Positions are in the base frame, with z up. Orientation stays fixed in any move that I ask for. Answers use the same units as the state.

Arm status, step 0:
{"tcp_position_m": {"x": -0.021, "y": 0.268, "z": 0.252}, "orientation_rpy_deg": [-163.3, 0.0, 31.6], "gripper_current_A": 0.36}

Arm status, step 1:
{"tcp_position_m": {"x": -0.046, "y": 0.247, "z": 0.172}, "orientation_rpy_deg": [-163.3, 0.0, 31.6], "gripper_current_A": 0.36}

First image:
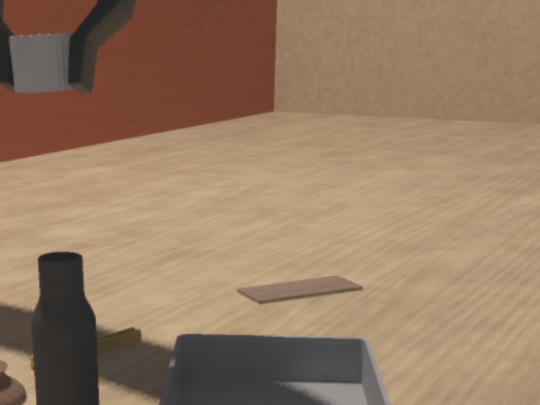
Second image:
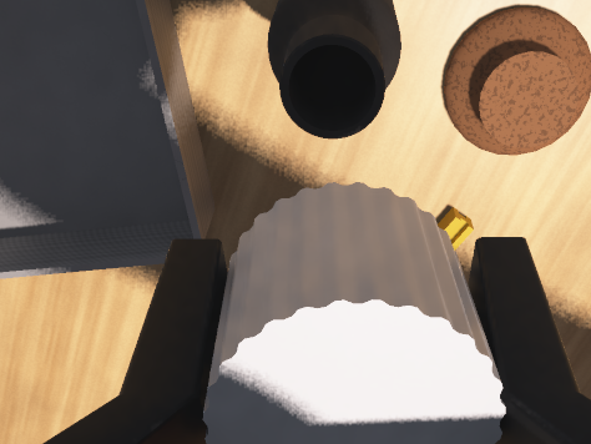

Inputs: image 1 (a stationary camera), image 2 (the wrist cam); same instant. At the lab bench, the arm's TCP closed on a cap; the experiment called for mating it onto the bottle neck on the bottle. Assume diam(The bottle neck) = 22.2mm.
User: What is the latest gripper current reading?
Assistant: 0.36 A
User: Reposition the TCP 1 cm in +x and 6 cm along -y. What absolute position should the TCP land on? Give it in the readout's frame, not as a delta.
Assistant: {"x": -0.036, "y": 0.187, "z": 0.172}
